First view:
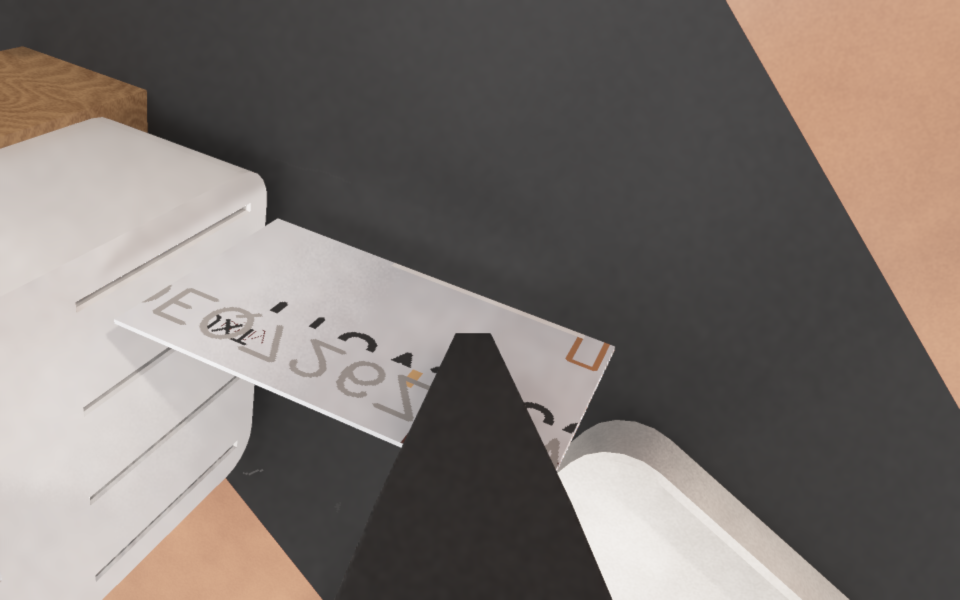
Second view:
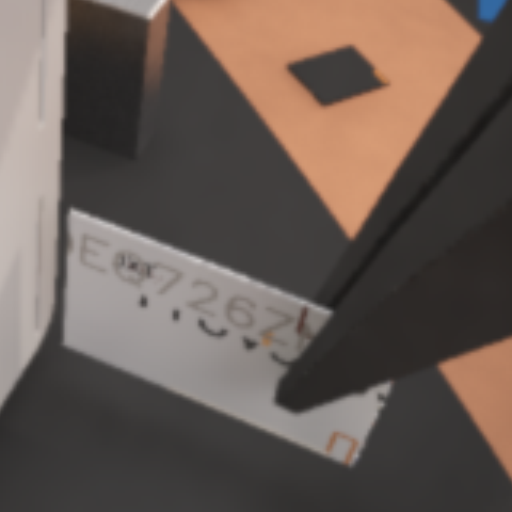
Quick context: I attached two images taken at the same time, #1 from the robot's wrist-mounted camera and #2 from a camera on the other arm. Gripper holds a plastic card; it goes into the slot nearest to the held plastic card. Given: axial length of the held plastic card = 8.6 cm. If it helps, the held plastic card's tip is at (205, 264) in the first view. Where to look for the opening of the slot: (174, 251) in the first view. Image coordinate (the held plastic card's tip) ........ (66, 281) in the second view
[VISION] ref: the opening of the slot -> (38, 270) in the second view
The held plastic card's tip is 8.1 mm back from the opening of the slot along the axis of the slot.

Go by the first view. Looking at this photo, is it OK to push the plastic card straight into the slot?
Yes. It's lined up and straight, so slide it straight in.
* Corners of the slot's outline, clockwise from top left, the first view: (82, 300), (246, 207), (246, 212), (83, 306)
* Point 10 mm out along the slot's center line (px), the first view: (213, 266)
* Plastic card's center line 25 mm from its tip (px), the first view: (306, 304)
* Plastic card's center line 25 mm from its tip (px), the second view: (155, 317)
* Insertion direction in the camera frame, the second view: [-0.88, -0.38, 0.27]
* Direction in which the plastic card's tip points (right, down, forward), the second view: [-0.88, -0.38, 0.27]
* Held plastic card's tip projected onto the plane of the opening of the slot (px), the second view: (38, 270)
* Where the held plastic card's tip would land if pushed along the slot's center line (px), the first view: (173, 251)

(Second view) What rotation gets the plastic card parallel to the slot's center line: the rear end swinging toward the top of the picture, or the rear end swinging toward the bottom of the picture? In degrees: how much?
Down, 0.2°
